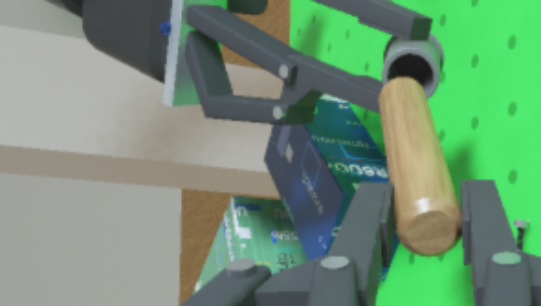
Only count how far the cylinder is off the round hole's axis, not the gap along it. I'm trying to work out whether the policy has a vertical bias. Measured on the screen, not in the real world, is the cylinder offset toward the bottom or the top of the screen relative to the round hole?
Bottom
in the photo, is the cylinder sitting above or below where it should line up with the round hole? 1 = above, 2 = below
2
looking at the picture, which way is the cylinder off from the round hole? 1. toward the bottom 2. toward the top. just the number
1
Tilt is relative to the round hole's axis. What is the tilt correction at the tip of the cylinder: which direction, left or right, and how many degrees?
Right, 6.7°
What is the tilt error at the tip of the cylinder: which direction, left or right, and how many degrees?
Left, 6.7°
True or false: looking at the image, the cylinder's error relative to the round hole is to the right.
False
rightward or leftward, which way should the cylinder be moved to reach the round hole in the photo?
rightward
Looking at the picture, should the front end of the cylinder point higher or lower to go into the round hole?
lower
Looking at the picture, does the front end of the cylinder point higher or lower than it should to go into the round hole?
higher
